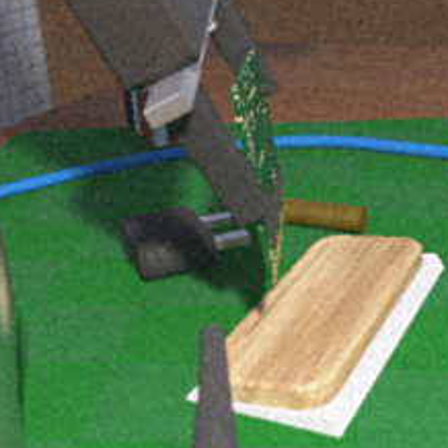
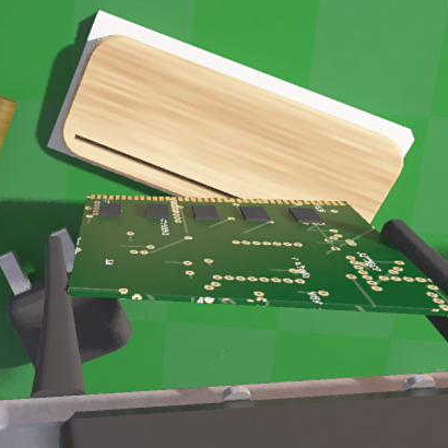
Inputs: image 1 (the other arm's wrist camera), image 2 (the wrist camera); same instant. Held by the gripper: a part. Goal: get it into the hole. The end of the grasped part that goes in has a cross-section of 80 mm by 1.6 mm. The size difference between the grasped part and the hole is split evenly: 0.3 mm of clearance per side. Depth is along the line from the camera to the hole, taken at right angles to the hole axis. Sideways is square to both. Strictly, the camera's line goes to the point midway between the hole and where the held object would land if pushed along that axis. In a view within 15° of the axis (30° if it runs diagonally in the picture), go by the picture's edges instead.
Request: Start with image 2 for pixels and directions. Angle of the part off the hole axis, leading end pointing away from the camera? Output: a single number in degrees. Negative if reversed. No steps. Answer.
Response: -1
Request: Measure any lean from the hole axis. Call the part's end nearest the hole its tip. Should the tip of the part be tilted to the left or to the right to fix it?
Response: The tip should be tilted to the left.
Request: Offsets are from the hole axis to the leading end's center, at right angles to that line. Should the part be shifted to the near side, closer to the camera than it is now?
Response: Yes
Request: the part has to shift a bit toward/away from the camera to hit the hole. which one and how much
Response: toward, 5.4 mm
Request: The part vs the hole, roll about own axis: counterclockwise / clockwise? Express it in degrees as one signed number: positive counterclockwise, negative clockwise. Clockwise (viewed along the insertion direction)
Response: 21
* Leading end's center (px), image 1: [279, 243]
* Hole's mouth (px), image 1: [292, 283]
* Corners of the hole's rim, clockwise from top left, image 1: [328, 241], [332, 241], [250, 333], [244, 333]
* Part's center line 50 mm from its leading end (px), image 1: [253, 107]
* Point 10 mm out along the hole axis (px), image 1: [289, 258]
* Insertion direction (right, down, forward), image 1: [0.17, 0.91, 0.37]
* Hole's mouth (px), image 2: [180, 177]
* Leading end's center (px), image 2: [211, 200]
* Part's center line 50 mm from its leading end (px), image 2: [241, 271]
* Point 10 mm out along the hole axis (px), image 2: [183, 185]
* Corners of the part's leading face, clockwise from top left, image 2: [92, 194], [339, 200], [338, 205], [92, 199]
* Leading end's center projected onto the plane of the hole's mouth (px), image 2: [202, 183]
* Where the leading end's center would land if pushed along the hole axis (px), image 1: [286, 292]
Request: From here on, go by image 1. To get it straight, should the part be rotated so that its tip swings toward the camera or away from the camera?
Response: Away from the camera
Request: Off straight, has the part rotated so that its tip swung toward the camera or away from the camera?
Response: Toward the camera
